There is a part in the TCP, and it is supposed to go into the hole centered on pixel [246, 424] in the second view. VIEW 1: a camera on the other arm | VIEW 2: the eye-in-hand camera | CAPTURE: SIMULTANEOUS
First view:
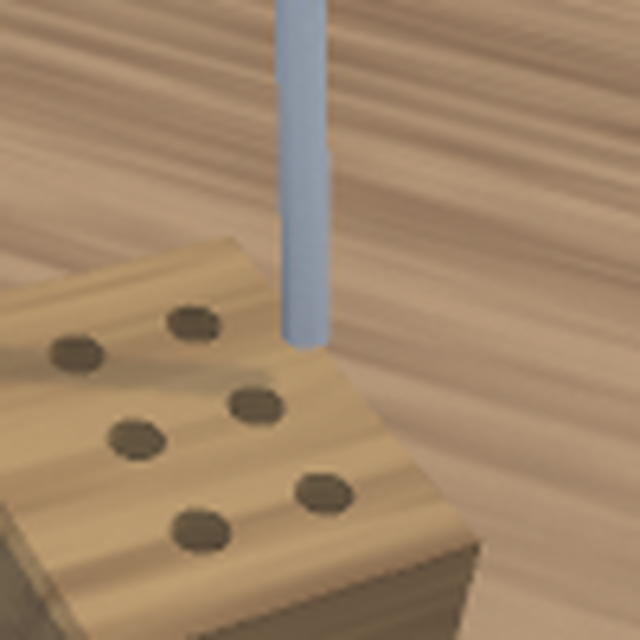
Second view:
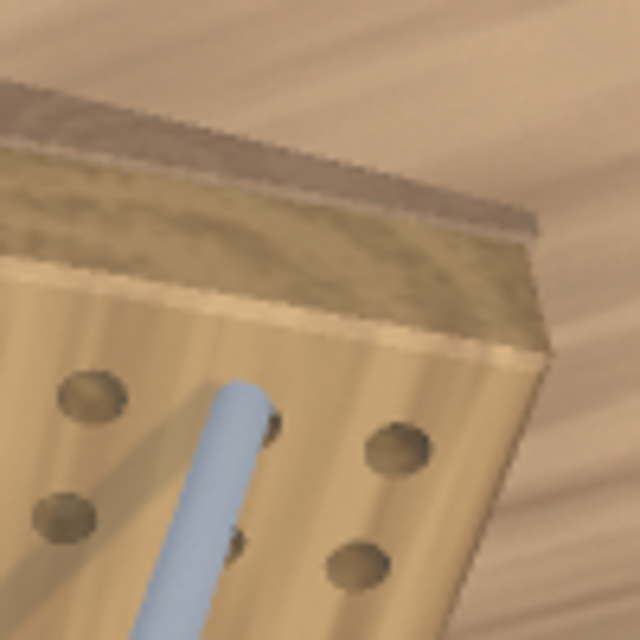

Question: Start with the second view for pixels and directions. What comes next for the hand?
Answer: Swing the part's back end 13° right, pivoting on its leading end. Move the part 6 mm away from the camera. Then slide it straight in.
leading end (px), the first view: x=306, y=336
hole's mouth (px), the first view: x=256, y=406
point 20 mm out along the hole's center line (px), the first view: x=282, y=247
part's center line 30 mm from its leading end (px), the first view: x=301, y=57
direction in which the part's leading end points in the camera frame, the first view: [0.03, 0.93, 0.36]
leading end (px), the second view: x=242, y=405
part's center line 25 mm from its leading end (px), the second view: x=174, y=608
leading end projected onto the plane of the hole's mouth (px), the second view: x=241, y=364
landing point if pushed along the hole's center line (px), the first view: x=298, y=379

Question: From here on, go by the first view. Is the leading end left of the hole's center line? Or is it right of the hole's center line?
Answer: right

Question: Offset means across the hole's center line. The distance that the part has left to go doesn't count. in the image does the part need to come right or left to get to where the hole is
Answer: left
